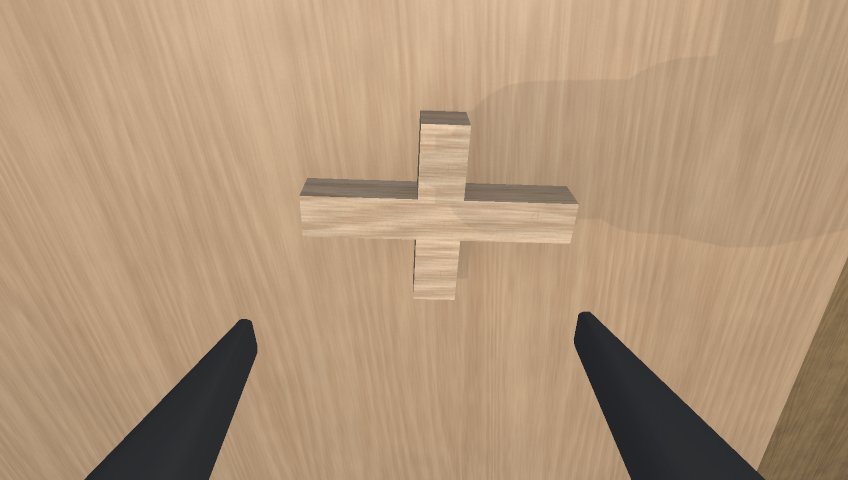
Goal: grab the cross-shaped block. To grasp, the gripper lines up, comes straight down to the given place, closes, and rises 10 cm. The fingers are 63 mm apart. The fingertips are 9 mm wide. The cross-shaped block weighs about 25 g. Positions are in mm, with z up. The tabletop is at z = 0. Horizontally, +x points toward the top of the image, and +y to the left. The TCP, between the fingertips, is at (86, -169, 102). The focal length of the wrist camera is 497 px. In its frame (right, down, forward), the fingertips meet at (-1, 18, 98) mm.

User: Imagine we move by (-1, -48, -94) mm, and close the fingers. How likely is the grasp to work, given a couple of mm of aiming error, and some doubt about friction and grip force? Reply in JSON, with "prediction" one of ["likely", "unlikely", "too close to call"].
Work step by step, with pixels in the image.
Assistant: Open fingertips: (457, 160) and (630, 157)
Their height above the table: 9 mm
Way in: a finger hits the cross-shaped block at (454, 159).
Answer: {"prediction": "unlikely"}

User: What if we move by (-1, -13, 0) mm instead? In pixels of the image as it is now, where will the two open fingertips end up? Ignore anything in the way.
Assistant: (323, 336) and (641, 328)

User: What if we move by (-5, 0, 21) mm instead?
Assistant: (225, 444) and (608, 433)

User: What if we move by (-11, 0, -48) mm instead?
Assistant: (305, 252) and (522, 247)

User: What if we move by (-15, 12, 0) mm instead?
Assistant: (210, 389) and (510, 381)

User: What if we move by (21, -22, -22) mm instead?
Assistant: (370, 187) and (663, 182)

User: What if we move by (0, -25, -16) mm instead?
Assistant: (384, 284) and (662, 278)

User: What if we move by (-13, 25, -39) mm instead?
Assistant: (208, 277) and (436, 272)
